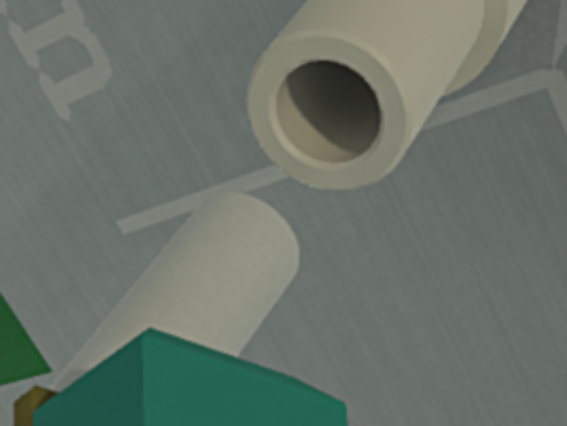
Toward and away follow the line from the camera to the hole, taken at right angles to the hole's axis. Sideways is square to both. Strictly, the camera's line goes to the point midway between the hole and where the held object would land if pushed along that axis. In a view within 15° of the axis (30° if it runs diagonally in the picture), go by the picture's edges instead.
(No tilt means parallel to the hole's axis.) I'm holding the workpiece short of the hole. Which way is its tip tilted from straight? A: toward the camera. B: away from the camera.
A
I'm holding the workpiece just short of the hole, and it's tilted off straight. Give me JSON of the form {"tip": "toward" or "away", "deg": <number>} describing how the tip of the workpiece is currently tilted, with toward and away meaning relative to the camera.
{"tip": "toward", "deg": 4.5}
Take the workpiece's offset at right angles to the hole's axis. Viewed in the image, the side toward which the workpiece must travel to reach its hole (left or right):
Left
